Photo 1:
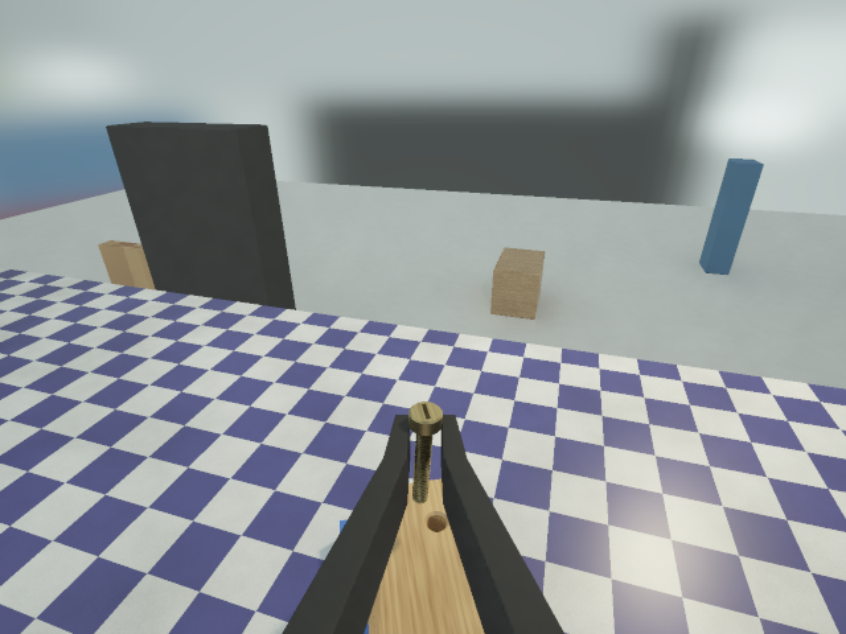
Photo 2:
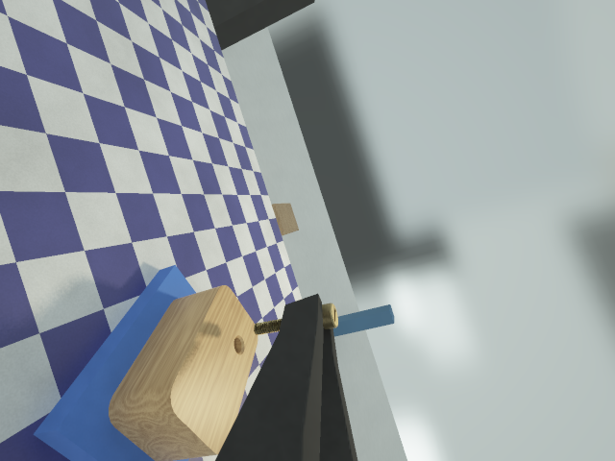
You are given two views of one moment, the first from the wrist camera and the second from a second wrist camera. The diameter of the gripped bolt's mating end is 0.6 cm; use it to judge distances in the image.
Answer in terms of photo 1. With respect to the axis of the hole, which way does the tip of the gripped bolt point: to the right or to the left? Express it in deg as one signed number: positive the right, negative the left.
-3.6
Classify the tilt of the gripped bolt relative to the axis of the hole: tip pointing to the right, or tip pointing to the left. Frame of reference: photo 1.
Left
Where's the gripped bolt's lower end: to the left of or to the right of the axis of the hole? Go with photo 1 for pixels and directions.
Left
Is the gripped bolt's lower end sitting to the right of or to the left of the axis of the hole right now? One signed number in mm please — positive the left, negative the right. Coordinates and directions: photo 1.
6
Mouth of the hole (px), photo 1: (436, 521)
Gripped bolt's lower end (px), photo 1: (419, 497)
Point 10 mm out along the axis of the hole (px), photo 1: (436, 503)
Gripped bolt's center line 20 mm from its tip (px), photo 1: (422, 457)
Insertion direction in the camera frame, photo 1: [0.01, 0.89, 0.46]
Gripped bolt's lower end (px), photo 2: (256, 329)
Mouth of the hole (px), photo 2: (239, 345)
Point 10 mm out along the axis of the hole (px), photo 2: (256, 341)
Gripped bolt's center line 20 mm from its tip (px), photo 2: (293, 322)
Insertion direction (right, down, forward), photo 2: [-0.92, 0.30, 0.27]
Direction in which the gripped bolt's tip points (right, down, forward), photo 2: [-0.94, 0.24, 0.25]
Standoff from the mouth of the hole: 13 mm
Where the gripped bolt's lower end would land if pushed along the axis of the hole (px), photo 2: (234, 334)
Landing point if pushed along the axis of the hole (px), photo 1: (420, 520)
